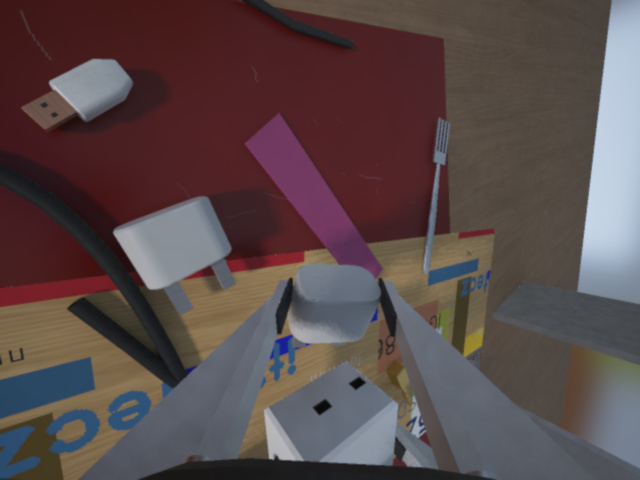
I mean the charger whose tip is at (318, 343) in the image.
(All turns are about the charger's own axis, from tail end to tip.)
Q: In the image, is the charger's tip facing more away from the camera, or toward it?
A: away
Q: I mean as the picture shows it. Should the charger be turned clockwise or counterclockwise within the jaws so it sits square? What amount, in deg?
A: clockwise, 14.5°
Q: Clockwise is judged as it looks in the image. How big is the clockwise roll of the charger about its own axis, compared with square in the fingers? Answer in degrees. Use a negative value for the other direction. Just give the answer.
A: -14.5
